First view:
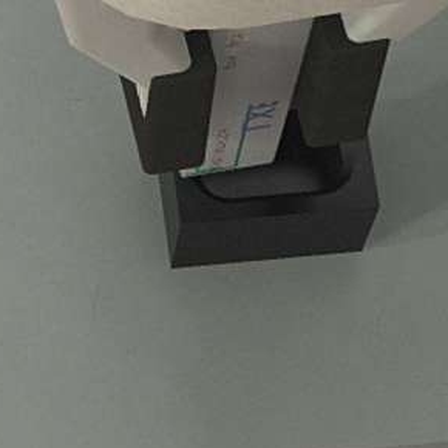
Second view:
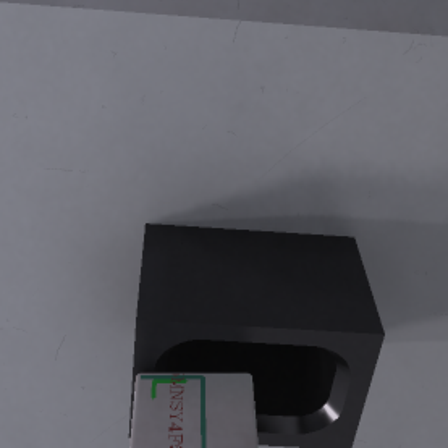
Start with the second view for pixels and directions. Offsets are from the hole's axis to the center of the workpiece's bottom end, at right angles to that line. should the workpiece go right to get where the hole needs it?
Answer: yes

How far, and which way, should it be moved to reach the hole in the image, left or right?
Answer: 7.4 mm right

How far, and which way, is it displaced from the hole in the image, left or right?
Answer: 7.4 mm left

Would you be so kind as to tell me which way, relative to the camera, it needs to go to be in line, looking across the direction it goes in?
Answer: Away from the camera

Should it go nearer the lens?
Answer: No

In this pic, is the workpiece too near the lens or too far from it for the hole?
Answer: Too near

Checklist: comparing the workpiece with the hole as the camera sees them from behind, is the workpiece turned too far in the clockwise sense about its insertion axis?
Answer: No

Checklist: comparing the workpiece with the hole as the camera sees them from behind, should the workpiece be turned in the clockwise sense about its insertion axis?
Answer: Yes

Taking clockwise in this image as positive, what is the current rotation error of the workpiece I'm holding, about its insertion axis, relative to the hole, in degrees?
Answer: -5°
